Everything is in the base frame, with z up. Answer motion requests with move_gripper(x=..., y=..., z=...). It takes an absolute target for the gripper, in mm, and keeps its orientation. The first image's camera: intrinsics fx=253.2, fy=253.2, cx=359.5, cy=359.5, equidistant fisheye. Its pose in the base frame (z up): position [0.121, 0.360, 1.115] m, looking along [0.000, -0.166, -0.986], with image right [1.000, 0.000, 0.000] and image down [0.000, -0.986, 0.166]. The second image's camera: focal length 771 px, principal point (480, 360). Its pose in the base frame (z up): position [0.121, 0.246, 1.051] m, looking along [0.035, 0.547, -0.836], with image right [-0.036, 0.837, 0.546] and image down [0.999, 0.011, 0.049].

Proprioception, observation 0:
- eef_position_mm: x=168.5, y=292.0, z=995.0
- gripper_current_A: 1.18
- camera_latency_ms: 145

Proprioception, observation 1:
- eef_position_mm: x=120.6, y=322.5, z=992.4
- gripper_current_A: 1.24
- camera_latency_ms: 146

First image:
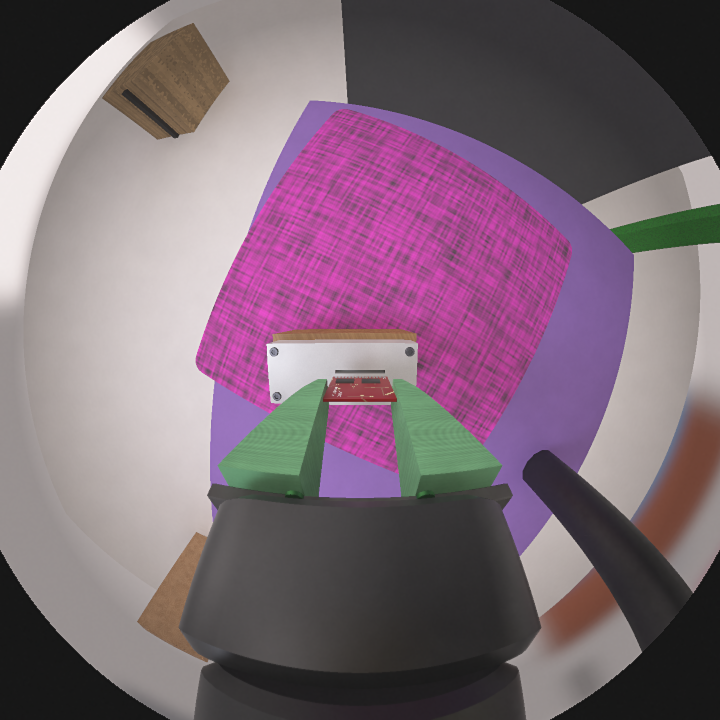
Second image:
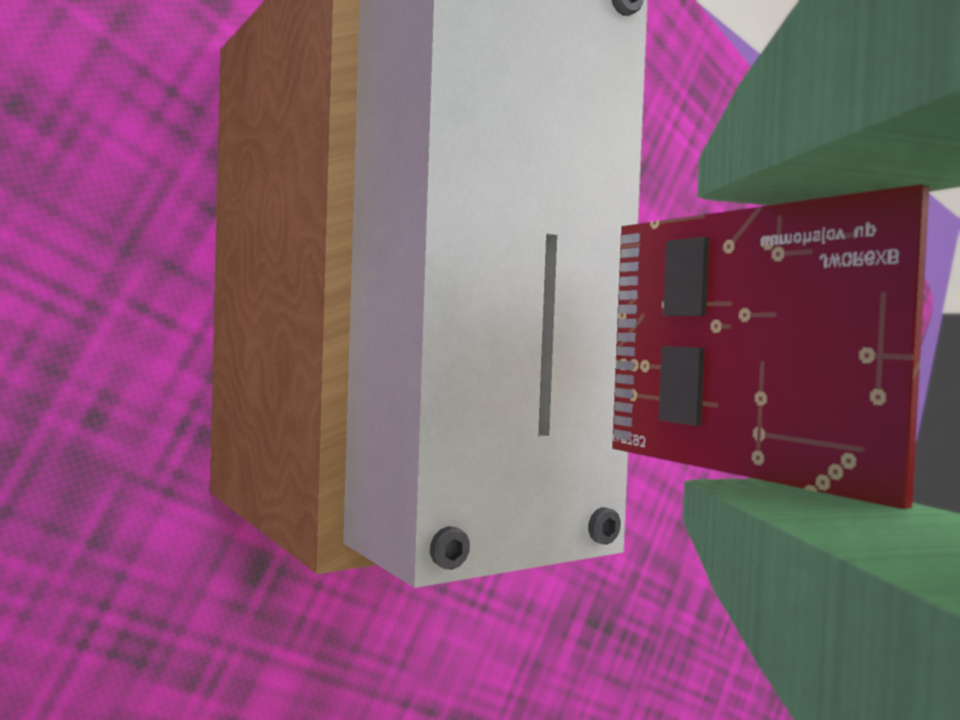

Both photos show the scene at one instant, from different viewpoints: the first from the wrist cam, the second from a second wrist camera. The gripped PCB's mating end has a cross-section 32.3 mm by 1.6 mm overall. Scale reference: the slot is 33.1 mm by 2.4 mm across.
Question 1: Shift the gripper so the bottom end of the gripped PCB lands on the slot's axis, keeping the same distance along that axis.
move_gripper(x=120.6, y=322.4, z=992.4)
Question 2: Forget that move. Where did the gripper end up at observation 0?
x=168.5, y=292.0, z=995.0
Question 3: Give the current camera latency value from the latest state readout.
146 ms
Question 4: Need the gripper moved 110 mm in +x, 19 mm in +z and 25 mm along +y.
move_gripper(x=230.6, y=347.5, z=1011.4)
